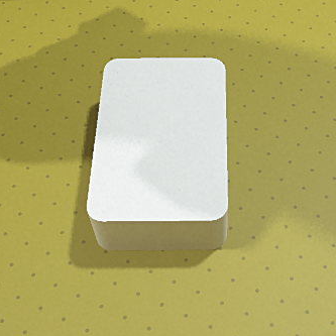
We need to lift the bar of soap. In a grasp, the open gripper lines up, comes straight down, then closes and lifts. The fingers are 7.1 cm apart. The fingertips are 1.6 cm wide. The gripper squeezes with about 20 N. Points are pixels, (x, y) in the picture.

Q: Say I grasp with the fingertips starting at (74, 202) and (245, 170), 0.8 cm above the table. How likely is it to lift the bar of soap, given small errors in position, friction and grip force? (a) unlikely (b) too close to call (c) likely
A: c
